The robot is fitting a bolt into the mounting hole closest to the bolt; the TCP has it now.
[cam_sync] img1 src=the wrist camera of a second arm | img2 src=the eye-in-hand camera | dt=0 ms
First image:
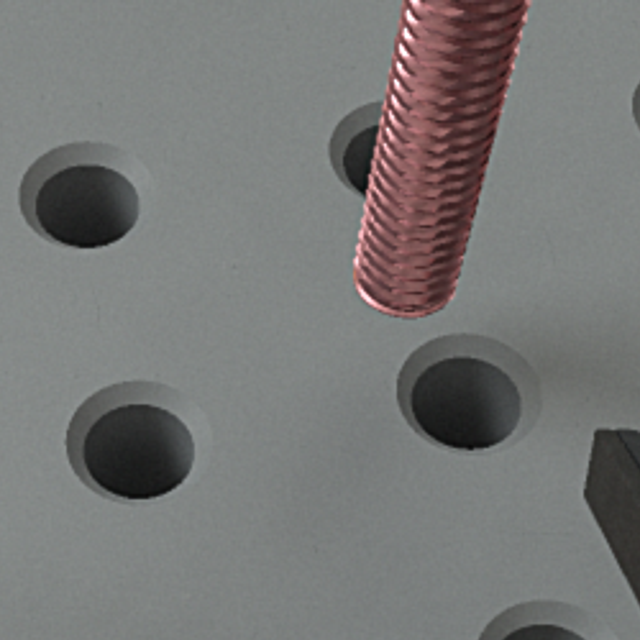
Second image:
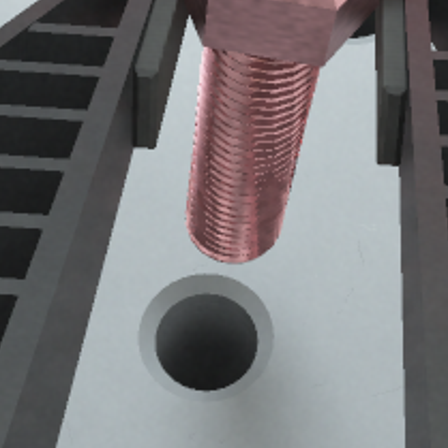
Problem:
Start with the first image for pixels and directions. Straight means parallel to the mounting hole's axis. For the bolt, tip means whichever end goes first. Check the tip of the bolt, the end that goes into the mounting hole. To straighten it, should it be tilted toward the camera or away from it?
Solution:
Away from it
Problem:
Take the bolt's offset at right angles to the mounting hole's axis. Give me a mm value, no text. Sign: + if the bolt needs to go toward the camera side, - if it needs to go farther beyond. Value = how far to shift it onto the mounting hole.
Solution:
2.7
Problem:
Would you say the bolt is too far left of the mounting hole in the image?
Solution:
Yes
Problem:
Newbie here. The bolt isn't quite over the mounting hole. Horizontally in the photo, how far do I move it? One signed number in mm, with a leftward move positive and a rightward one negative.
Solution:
-10.4 mm
